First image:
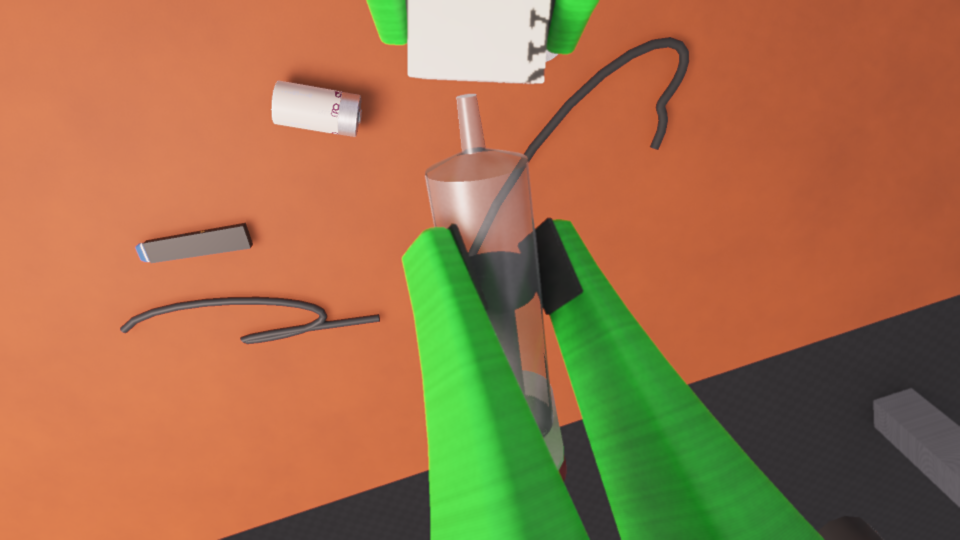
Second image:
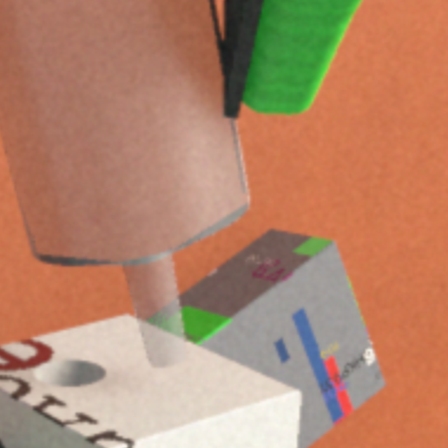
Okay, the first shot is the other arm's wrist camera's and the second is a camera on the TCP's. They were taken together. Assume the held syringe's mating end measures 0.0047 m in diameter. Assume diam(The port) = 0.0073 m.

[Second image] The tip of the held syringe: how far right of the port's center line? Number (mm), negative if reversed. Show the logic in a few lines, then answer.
Tip at x=168, y=359, port at x=70, y=372
Gap along the axis ≈ 2.9 mm
Pushed straight in, it lands at x=167, y=387
Its miss has a component of 97.4 px right
Scale that way ≈ 10.08 px/mm
Offset = 97.4 / 10.08 = 9.7 mm
Answer: 9.7
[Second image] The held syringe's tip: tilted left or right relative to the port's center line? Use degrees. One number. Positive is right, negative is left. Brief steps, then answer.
Tip at x=168, y=359
30 mm back along its center line: x=98, y=37
If it were straight, that would be at x=178, y=28
The difference has a component of 79.0 px left
At about 11.66 px/mm, that's 79.0 / 11.66 = 6.8 mm
Its rear end leans asin(6.8 / 30) = 13° that way, so its tip points right
Answer: 13
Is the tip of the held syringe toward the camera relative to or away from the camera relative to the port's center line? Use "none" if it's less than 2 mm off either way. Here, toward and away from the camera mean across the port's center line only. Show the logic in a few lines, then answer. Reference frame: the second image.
The second image: tip at x=168, y=359, port at x=70, y=372
The first image: tip at x=466, y=95, port at x=495, y=81
Let g be the gap along the axis, d the offset away from the second image's camera, and s the offset to the right in the second image
s ≈ 9.7 mm
In the second image it looks 1.2 mm out along the axis: 0.93 g + 0.37 d - 0.01 s = 1.2
In the first image it looks -5.3 mm across the axis (right is positive): -0.62 d - 0.78 s = -5.3
Solving: g = 2.8 mm, d = -3.7 mm
Answer: Toward
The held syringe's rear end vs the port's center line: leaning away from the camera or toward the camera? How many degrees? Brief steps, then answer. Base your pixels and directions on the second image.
If it were straight, the held syringe would be seen about 69° from end-on
It's seen about 69° from end-on
Its rear end leans 69 - 69 = 0°
Answer: 0 deg
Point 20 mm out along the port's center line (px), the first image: x=490, y=180
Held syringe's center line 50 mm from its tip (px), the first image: x=498, y=322
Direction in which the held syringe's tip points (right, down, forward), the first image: [-0.13, -0.89, -0.43]
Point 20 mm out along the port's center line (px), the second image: x=68, y=170
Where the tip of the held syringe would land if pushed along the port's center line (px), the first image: x=467, y=79
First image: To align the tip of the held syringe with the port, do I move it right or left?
Right
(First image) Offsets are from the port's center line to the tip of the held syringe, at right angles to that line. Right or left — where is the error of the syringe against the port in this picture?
Left
